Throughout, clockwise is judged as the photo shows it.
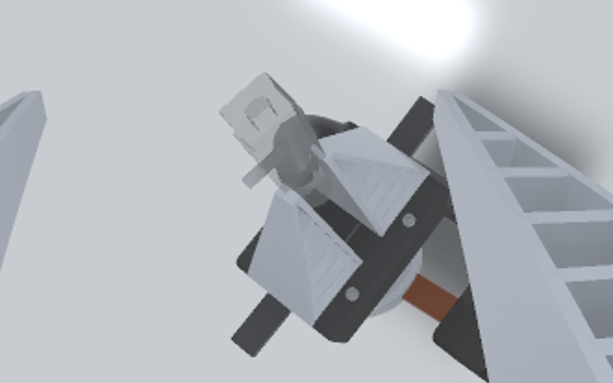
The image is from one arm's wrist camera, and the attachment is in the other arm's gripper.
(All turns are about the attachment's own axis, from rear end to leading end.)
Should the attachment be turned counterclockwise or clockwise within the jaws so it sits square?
Counterclockwise
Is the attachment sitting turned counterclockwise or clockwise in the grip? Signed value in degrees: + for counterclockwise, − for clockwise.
-10
